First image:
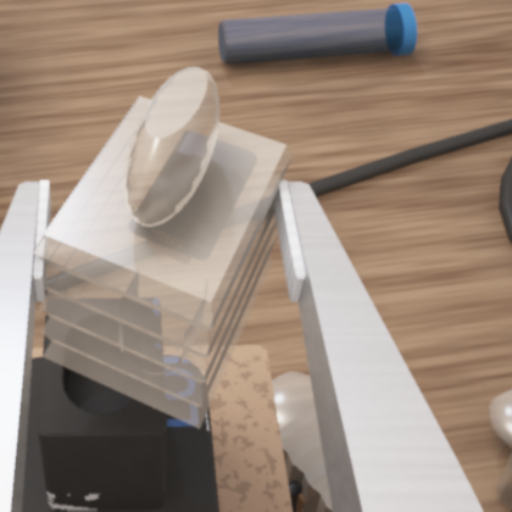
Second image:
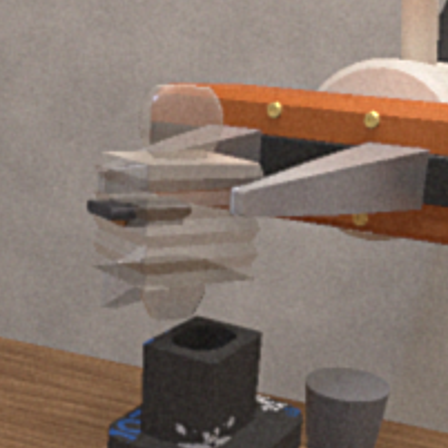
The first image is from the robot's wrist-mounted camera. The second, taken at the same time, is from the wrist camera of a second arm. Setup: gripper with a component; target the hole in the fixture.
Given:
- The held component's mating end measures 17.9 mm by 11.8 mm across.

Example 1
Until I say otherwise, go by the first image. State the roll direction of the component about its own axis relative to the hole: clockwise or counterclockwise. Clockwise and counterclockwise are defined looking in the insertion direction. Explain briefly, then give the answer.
Across its tip, its midline runs from [140, 336] to [181, 354]
Matched to the hole, that would run from [137, 345] to [183, 345]
So it's rolled about 26° clockwise
Answer: Clockwise
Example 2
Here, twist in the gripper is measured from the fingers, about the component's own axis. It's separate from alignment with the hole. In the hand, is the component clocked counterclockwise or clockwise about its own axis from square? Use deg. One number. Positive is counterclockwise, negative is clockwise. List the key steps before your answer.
Across its tip, its midline runs from [140, 336] to [181, 354]
Square in the fingers, that would run from [137, 345] to [183, 345]
So it's rolled about 26° clockwise
Answer: -26
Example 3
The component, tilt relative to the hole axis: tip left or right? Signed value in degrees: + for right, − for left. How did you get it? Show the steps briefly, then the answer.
Tip at [160, 345]
50 mm back along its center line: [174, 140]
If it were straight, that would be at [164, 126]
The difference has a component of 9.0 px right
At about 7.33 px/mm, that's 9.0 / 7.33 = 1.2 mm
Its tail end leans asin(1.2 / 50) = 1° that way, so its tip points left
Answer: -1
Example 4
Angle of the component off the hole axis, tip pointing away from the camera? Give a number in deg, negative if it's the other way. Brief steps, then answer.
If it were straight, the component would be seen about 35° from end-on
It's seen about 32° from end-on
Its tail end leans 35 - 32 = 3° towards the camera, so its tip points away from the camera
Answer: 3
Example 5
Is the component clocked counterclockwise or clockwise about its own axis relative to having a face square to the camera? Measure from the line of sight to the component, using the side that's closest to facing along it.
Clockwise
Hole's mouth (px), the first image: [102, 360]
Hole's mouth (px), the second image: [204, 337]
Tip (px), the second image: [171, 315]
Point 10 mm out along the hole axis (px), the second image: [206, 300]
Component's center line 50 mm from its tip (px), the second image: [181, 117]
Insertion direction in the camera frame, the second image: [-0.06, 0.92, 0.38]
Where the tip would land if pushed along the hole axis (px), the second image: [170, 328]
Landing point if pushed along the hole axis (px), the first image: [160, 358]
